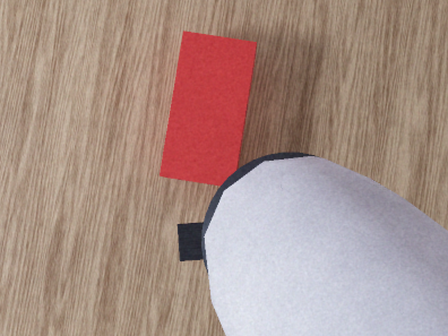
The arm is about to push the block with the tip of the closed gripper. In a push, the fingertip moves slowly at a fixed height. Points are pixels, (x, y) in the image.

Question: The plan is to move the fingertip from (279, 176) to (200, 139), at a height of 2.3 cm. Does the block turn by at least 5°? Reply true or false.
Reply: true
